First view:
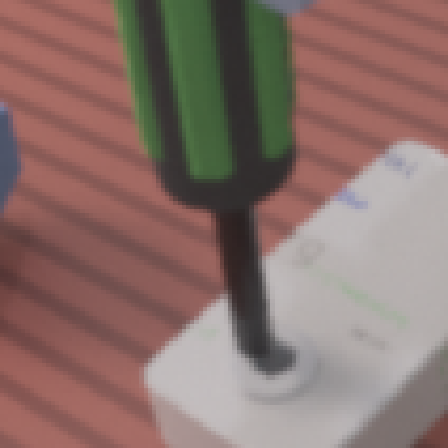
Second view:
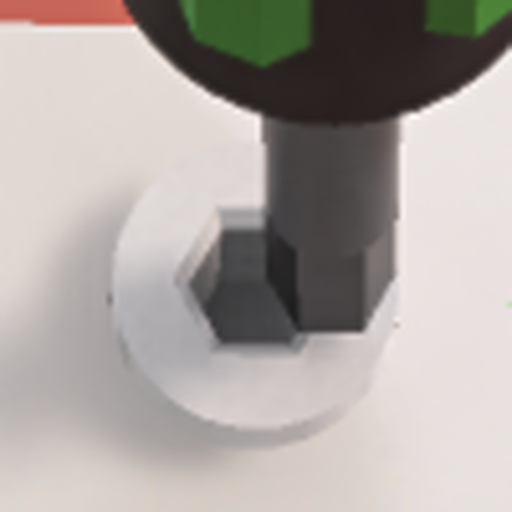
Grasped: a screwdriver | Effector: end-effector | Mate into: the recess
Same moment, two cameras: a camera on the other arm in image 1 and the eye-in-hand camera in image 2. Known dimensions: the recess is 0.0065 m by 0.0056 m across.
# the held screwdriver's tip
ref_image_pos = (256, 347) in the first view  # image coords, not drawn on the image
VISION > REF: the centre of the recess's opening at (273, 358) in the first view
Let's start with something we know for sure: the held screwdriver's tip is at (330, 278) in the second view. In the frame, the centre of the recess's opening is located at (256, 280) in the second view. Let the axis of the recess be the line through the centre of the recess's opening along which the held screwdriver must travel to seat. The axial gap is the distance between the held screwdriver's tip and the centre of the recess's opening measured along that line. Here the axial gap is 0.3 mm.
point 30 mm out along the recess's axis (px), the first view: (244, 215)
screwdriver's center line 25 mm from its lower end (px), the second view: (331, 47)

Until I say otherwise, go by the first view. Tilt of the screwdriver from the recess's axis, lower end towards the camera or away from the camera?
away

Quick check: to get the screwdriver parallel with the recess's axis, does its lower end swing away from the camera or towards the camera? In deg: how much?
towards, 2°

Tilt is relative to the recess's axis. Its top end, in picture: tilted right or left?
right

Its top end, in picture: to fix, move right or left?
left

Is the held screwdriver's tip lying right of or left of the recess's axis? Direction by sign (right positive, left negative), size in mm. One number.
-2.2

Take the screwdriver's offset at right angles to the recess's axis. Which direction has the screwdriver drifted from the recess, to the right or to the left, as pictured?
It has drifted to the left.
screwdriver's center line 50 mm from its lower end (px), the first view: (216, 97)
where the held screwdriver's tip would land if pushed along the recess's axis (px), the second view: (330, 280)
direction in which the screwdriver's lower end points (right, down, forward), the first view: [-0.03, 0.63, 0.77]

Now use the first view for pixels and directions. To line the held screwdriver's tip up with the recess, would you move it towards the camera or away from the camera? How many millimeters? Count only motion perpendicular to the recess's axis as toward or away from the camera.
towards, 2.8 mm
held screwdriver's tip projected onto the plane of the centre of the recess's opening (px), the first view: (256, 348)
